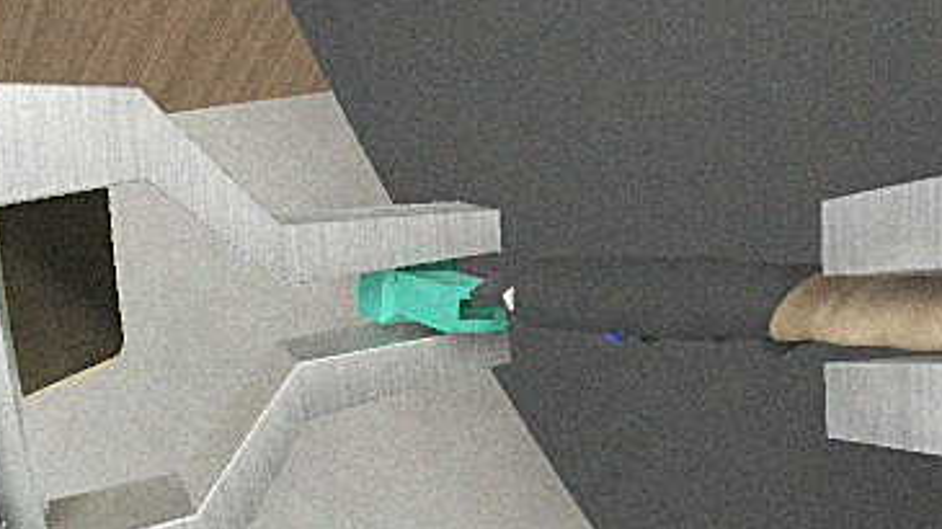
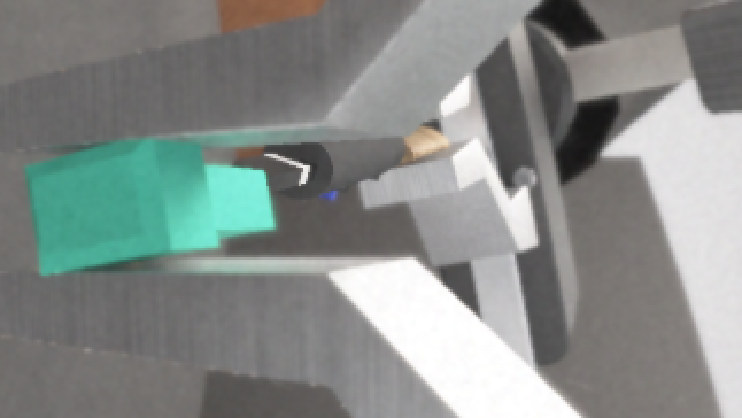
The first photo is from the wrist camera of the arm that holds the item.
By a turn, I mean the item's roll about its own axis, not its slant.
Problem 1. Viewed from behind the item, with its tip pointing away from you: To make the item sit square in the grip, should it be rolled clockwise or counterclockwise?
clockwise
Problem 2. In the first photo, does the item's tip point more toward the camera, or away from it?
away
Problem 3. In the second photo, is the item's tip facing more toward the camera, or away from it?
toward
